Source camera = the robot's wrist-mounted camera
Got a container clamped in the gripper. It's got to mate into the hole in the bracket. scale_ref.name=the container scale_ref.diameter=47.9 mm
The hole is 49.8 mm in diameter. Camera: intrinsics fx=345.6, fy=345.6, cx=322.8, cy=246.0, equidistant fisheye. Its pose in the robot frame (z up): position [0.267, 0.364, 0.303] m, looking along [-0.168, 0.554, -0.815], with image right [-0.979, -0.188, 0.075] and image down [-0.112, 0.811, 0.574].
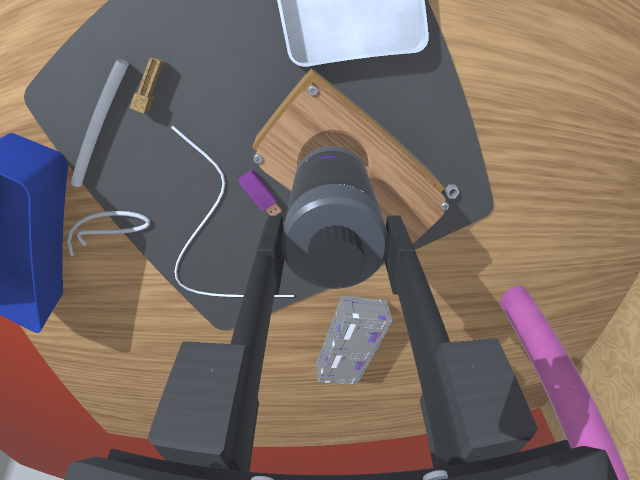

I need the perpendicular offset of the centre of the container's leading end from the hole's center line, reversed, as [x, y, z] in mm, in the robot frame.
[-2.2, -2.5, 0.1]
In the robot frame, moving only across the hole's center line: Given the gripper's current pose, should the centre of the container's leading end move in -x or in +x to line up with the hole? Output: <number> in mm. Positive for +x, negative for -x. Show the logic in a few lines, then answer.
Move right ≈ 2.8 mm, along [-0.96, -0.27, 0.07]
Move away from the camera ≈ -1.8 mm, along [-0.26, 0.96, 0.07]
x: 2.8 × -0.96 + -1.8 × -0.26 = -2.2 mm
=> -2.2
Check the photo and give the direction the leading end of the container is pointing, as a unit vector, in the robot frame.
[-0.08, 0.05, -1.00]
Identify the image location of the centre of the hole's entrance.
[334, 166]
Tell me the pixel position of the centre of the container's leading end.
[331, 180]
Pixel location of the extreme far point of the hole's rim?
[336, 197]
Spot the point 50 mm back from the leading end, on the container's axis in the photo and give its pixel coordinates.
[333, 214]
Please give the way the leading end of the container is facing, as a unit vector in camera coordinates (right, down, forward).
[0.00, -0.52, 0.85]
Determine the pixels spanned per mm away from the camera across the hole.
1.3
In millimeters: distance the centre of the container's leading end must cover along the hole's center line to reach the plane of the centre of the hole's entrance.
24.1 mm
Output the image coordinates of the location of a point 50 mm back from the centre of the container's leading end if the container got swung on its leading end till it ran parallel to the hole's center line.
[333, 214]
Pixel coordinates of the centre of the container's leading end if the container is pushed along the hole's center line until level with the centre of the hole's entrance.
[330, 168]
